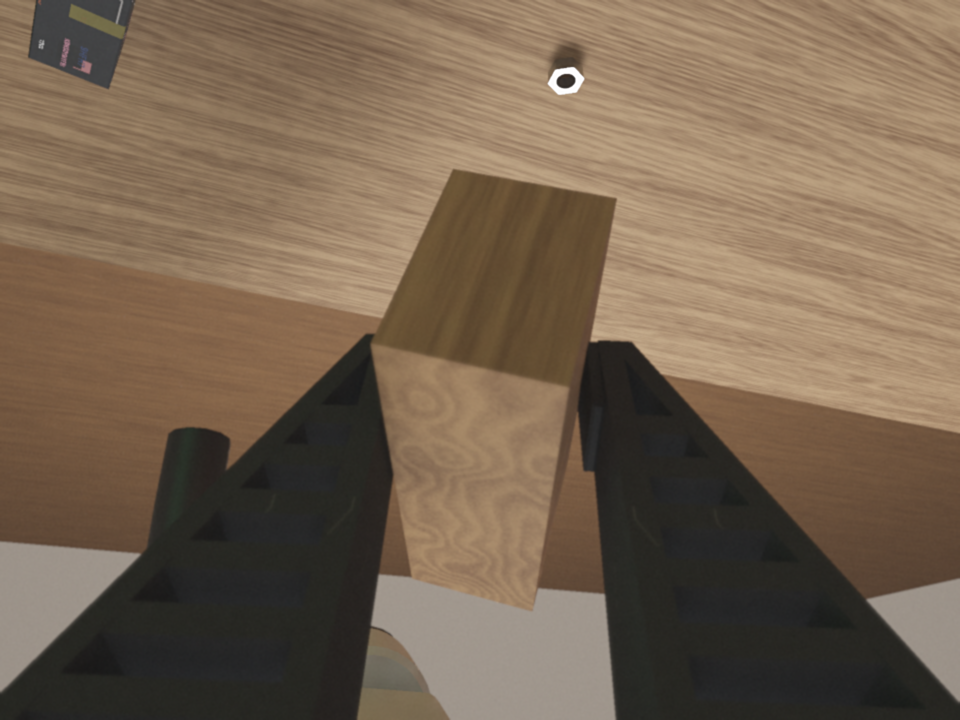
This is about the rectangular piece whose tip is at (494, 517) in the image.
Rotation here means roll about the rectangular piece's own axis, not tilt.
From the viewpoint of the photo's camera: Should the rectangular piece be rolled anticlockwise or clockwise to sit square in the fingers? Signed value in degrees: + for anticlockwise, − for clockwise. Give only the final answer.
+13
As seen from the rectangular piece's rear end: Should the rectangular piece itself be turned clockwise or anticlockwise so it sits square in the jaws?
anticlockwise
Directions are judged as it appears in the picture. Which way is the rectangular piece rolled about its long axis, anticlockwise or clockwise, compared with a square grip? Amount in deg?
13° clockwise
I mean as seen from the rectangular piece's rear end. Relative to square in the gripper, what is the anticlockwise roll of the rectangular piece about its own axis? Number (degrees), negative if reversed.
-13
